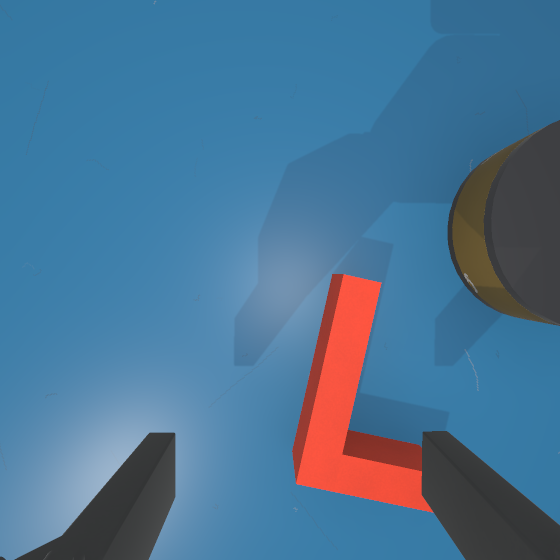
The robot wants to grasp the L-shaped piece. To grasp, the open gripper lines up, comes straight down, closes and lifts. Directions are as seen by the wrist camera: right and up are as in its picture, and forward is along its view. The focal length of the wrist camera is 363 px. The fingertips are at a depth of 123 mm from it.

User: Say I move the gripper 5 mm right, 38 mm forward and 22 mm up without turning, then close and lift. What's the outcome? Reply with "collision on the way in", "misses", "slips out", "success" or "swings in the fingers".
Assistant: success

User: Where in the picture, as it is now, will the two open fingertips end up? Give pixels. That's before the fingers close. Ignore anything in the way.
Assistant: (212, 371) and (400, 371)

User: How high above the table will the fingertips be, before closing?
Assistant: 13 mm

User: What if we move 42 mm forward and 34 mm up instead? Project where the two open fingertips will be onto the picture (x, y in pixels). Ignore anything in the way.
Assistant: (202, 343) and (385, 343)

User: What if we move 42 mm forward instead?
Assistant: (202, 417) and (385, 417)
